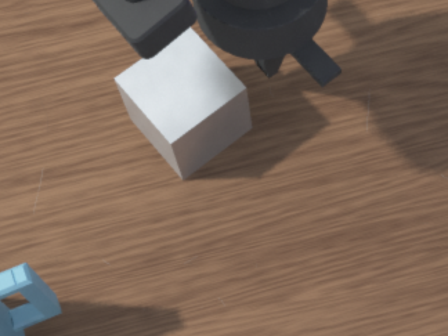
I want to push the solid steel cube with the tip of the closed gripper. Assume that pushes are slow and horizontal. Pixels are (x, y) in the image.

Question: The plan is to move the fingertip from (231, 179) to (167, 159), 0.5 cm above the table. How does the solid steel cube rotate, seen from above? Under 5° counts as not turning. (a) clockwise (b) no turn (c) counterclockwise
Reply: a

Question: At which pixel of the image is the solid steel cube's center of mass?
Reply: (185, 104)

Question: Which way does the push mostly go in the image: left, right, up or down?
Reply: left
